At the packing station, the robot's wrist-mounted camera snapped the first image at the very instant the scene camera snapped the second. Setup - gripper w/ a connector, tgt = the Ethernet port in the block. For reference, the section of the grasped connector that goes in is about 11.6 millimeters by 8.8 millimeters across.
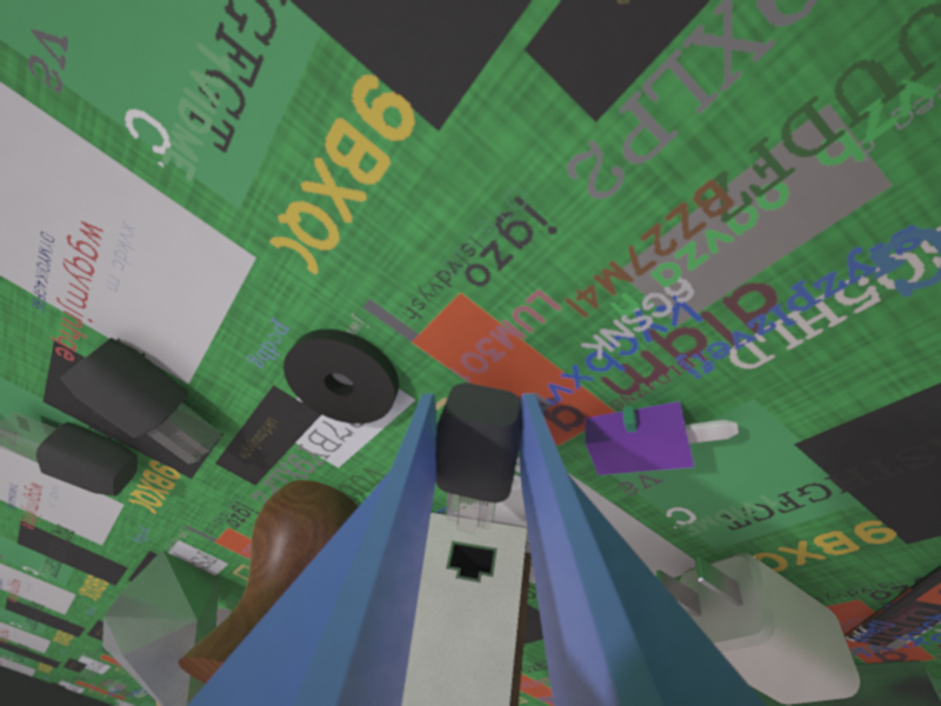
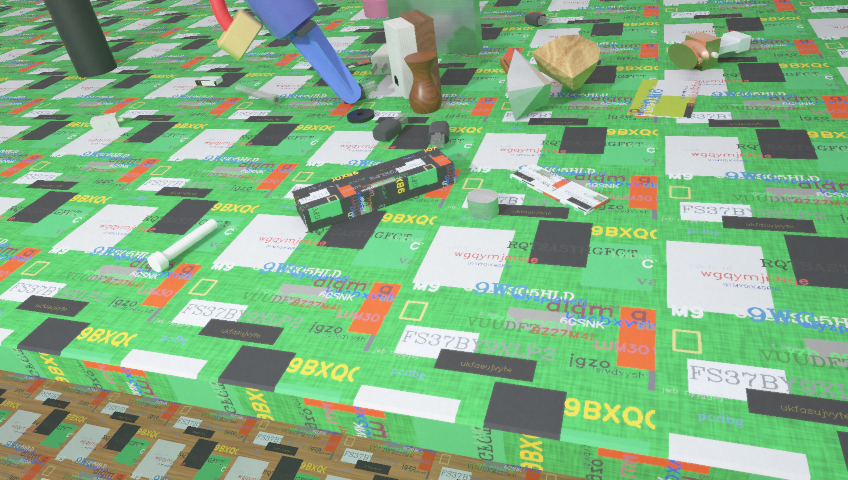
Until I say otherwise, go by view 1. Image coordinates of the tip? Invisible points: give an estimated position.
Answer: [471, 514]
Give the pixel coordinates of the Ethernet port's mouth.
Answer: [471, 558]
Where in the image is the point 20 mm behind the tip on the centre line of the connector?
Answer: [476, 462]
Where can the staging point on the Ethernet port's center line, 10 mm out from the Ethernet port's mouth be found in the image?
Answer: [471, 540]
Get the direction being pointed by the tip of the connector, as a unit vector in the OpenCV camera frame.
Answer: [-0.06, 0.81, 0.59]
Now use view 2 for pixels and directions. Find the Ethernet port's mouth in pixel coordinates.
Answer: [396, 81]
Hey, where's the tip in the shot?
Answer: [376, 86]
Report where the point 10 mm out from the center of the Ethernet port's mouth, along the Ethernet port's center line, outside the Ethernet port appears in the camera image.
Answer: [387, 83]
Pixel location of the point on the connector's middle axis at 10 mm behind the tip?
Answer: [367, 89]
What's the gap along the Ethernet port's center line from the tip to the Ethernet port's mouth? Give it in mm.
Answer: 23 mm
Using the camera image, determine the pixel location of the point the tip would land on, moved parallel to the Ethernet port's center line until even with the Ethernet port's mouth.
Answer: [396, 81]
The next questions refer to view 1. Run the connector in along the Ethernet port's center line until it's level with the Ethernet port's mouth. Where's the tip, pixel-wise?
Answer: [471, 558]
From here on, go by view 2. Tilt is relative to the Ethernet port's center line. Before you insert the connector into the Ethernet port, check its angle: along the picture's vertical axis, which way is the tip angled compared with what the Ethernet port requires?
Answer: Up
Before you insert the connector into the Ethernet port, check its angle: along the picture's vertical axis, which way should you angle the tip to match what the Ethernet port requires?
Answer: Down
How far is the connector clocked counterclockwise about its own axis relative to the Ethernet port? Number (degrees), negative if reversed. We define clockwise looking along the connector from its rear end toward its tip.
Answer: -3
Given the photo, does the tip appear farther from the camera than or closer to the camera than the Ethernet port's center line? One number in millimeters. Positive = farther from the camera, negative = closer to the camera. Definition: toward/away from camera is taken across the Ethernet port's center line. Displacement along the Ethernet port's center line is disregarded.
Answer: 0
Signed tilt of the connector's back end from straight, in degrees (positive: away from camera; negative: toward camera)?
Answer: +4°
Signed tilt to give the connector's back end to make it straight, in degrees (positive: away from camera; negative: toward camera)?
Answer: -4°
